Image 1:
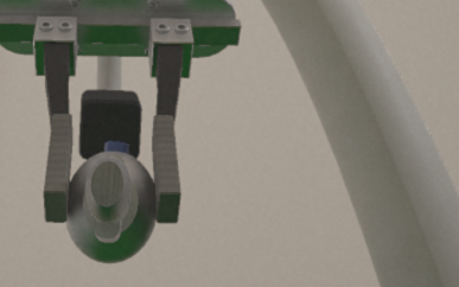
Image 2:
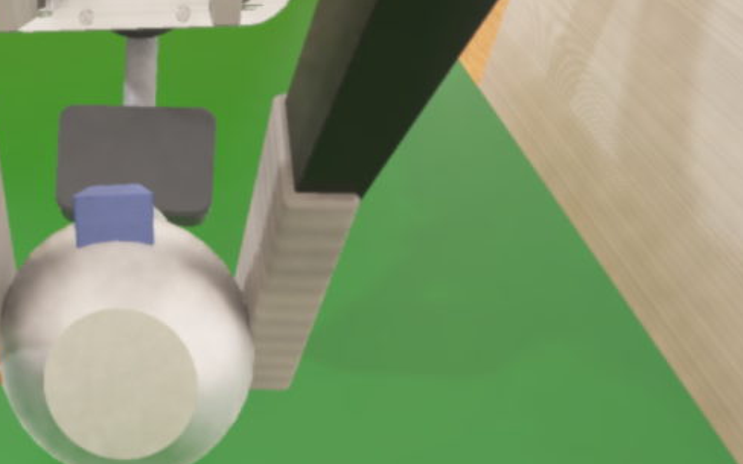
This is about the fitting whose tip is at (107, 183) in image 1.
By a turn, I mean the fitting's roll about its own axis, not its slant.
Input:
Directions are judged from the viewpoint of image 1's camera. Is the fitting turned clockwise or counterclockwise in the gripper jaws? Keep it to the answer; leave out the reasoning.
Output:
Clockwise
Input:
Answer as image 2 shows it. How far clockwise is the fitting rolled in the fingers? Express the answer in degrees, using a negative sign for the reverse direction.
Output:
-4
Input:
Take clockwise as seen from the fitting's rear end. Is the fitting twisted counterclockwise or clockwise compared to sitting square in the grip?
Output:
Counterclockwise
